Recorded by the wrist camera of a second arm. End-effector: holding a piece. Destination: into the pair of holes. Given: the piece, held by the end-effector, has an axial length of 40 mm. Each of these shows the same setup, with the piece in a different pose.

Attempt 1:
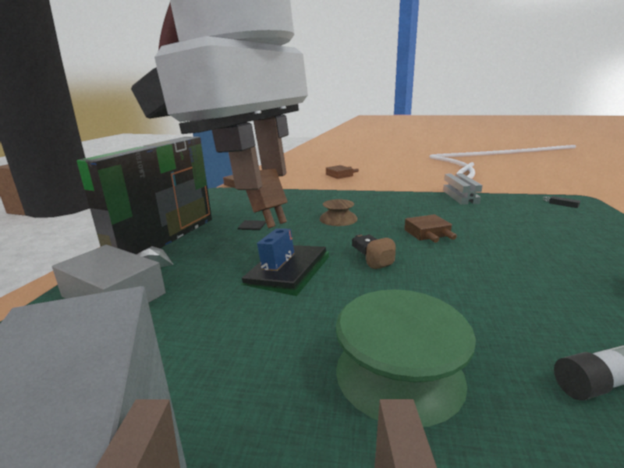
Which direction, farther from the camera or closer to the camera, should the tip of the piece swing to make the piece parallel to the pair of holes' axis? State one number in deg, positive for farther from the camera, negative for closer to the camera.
18.1
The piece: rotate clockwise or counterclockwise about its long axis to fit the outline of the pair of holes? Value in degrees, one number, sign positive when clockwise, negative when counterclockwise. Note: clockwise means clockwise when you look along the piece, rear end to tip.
0.2
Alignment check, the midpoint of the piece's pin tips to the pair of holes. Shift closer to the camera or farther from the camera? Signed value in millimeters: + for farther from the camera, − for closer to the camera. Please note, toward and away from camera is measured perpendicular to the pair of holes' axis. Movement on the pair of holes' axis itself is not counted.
-5.4
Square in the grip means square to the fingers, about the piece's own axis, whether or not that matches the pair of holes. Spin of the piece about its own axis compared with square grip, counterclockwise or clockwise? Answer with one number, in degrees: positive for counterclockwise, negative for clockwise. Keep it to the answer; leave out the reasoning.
1.5

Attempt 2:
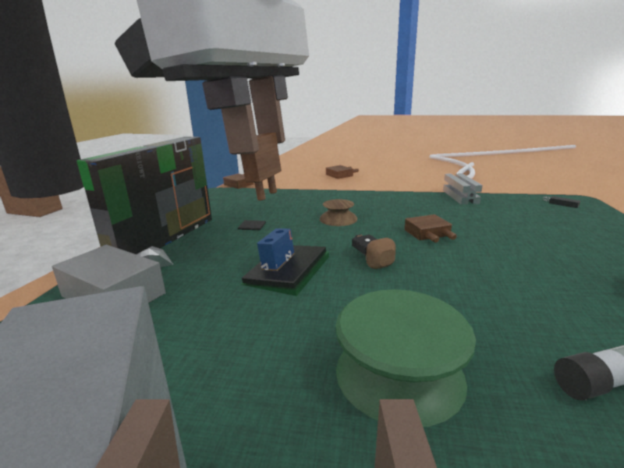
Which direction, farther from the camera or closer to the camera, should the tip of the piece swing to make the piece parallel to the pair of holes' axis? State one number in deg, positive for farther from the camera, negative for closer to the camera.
0.0
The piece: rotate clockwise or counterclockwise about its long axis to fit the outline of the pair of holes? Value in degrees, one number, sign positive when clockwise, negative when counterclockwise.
0.0
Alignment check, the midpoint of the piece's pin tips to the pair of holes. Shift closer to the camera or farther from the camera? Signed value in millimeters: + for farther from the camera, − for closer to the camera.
0.0
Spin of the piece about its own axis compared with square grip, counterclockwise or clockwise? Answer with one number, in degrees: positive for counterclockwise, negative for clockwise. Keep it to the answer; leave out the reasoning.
0.0

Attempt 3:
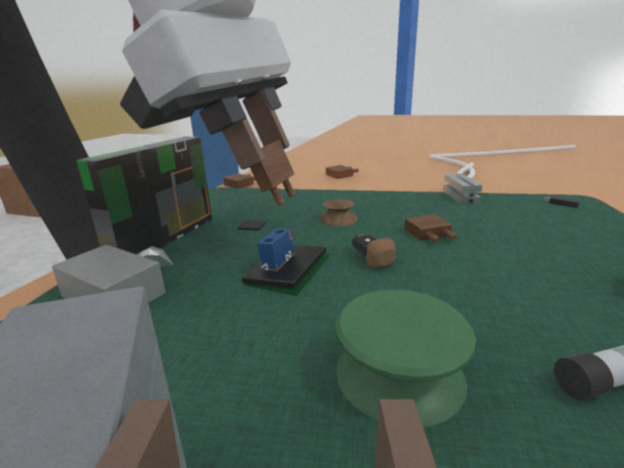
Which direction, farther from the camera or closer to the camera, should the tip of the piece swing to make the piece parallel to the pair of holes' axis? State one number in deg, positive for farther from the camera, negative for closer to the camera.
5.1
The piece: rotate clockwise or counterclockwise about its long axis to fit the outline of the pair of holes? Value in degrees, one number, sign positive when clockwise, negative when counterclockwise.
-4.1
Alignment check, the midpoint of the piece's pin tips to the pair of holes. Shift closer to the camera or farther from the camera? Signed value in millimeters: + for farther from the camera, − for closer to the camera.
-8.2
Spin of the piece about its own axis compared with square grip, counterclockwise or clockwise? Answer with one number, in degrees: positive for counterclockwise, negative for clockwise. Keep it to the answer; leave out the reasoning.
-3.5

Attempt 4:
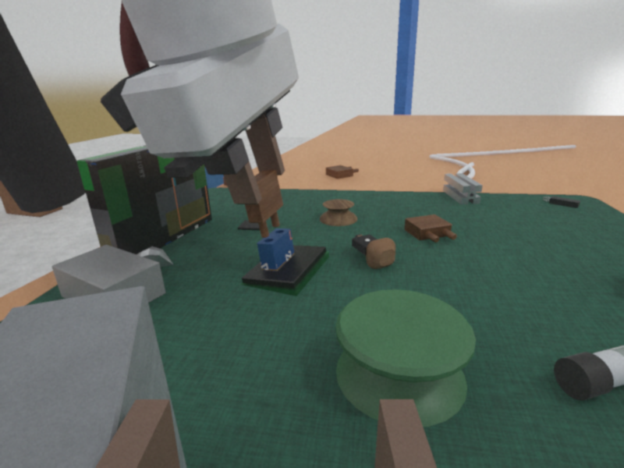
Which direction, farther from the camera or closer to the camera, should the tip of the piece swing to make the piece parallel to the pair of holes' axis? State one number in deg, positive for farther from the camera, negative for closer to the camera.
-4.7
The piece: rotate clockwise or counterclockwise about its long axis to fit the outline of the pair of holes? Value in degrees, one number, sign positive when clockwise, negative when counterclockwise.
0.0
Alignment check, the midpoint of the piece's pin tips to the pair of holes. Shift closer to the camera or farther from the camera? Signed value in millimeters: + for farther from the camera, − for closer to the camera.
-1.1
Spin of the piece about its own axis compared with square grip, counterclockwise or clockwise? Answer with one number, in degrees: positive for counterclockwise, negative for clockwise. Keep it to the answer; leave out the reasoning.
0.0

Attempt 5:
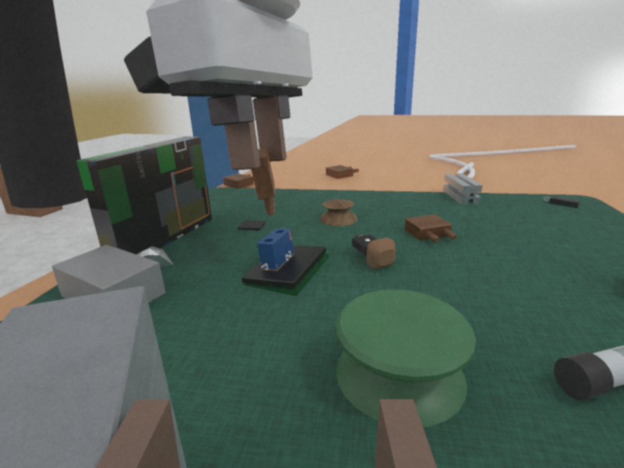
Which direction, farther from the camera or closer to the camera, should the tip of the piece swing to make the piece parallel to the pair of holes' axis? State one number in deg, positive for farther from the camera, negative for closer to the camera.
-4.0
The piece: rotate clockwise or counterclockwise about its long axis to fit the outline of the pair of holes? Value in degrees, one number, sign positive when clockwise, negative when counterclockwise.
27.9
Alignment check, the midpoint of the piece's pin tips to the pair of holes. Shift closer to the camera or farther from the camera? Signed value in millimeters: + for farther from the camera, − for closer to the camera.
-2.0
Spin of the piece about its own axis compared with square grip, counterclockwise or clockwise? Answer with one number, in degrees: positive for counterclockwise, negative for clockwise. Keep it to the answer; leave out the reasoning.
27.9

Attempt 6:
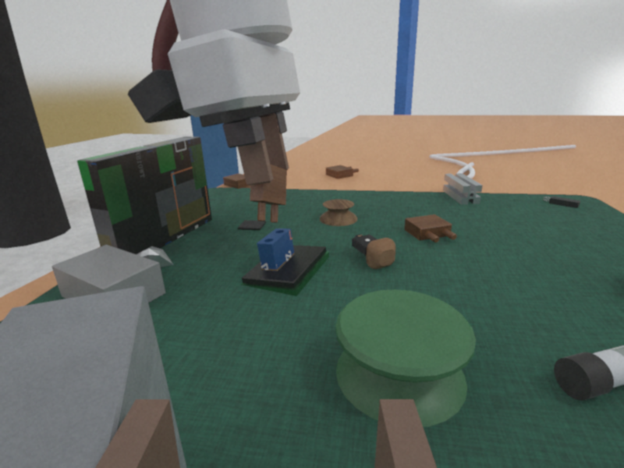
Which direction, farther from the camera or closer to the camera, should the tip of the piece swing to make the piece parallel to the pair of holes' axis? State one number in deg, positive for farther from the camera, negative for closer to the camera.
20.2
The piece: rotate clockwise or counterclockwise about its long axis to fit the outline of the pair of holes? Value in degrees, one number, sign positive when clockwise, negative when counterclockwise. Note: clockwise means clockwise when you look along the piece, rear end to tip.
-3.4
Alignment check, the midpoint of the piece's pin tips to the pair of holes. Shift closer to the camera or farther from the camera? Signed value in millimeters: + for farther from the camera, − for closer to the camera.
-9.6
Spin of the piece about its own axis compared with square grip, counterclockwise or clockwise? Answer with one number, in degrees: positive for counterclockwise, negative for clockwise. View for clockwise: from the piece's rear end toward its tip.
-13.5

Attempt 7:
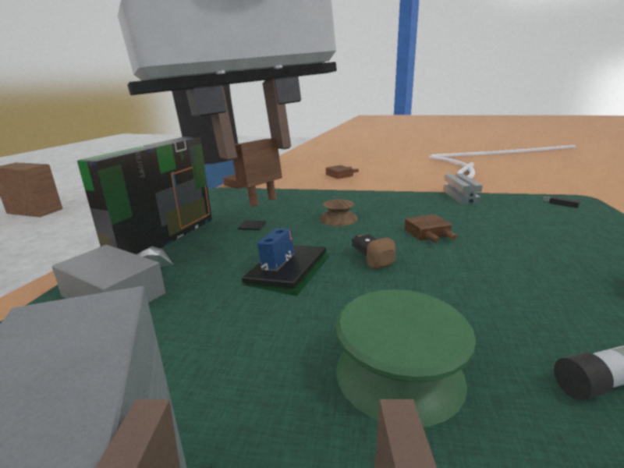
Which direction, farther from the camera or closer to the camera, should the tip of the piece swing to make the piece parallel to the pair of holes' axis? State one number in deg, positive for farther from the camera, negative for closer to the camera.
1.9
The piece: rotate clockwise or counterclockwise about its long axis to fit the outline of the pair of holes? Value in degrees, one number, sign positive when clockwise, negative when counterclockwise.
-17.9
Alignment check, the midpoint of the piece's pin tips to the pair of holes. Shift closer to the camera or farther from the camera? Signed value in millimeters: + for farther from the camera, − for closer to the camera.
5.3
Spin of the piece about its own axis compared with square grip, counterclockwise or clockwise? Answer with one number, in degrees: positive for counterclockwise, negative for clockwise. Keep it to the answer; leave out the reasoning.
19.9

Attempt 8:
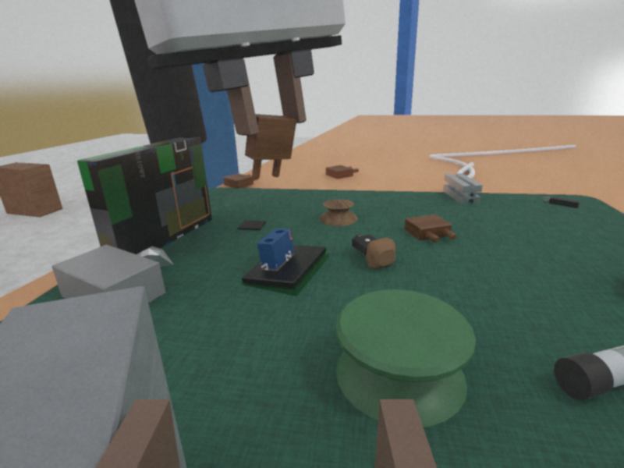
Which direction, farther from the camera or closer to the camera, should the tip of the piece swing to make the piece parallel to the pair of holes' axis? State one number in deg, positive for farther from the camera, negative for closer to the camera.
-6.9
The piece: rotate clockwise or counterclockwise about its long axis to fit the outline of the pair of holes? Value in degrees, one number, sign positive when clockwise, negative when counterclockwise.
-25.7
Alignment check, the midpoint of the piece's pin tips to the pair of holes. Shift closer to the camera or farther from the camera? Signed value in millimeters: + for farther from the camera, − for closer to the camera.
-3.3
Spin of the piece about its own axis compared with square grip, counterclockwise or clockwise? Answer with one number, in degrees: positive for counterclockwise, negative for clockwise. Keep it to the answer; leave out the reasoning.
-0.2
